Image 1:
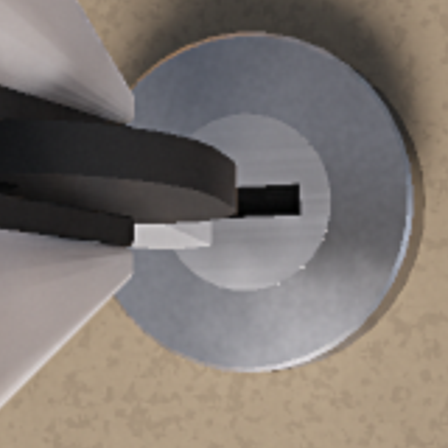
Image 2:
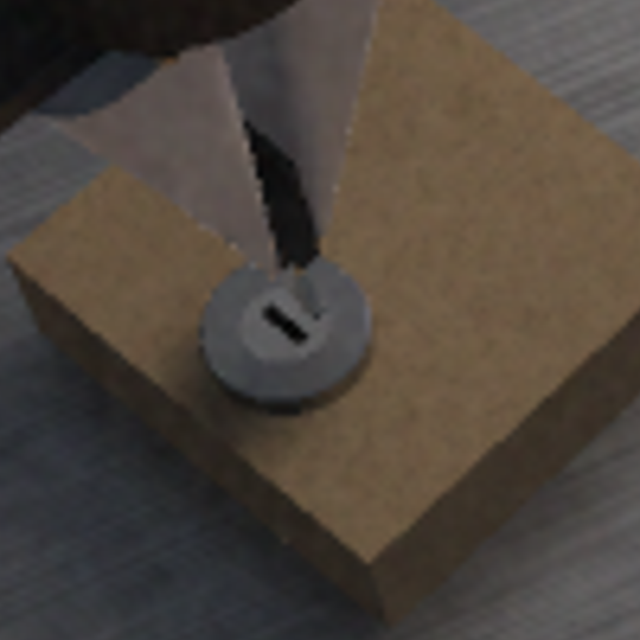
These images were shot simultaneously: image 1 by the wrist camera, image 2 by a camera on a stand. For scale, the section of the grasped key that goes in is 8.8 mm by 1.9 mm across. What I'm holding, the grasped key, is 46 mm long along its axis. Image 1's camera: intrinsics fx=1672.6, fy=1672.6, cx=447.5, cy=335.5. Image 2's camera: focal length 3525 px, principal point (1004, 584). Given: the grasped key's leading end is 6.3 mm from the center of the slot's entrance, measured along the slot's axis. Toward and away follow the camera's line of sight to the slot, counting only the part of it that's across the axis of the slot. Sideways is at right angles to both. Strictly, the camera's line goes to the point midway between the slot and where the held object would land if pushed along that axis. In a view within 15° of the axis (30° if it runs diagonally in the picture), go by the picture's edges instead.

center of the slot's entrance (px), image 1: (245, 202)
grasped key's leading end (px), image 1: (165, 237)
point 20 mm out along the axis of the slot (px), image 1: (163, 182)
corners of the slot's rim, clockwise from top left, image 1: (190, 189), (299, 183), (300, 215), (191, 220)
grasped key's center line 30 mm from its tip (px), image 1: (47, 186)
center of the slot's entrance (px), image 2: (285, 324)
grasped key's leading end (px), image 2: (312, 310)
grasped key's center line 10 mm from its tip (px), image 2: (296, 278)
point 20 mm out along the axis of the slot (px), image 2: (264, 263)
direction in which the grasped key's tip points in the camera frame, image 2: [0.09, 0.45, 0.89]
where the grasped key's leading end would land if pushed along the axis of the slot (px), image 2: (318, 329)
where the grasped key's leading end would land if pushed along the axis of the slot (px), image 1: (191, 241)

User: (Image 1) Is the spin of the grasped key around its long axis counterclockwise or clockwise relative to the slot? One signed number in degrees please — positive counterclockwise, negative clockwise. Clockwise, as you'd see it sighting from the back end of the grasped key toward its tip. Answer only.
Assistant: -3

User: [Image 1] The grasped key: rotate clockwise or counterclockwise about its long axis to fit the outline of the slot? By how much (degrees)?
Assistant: counterclockwise, 3 deg

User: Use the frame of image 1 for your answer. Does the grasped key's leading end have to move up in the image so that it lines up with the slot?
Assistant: yes

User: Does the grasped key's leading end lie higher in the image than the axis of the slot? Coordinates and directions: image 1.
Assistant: no

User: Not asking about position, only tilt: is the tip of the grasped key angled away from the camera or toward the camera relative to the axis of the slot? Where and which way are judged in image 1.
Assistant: away

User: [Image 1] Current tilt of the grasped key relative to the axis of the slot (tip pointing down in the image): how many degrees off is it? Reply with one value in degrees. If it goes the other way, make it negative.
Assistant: 4

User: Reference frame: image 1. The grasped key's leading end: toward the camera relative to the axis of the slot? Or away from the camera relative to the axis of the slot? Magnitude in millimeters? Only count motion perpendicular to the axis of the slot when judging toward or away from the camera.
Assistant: away, 4.0 mm

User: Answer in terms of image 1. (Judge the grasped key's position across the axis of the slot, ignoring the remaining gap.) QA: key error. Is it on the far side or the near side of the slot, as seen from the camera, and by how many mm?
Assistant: Far side, 4.0 mm

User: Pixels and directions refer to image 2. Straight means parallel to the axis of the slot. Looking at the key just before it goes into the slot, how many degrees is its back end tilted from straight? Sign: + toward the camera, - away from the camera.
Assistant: -3°

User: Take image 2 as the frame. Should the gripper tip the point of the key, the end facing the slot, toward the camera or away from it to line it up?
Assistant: Away from it
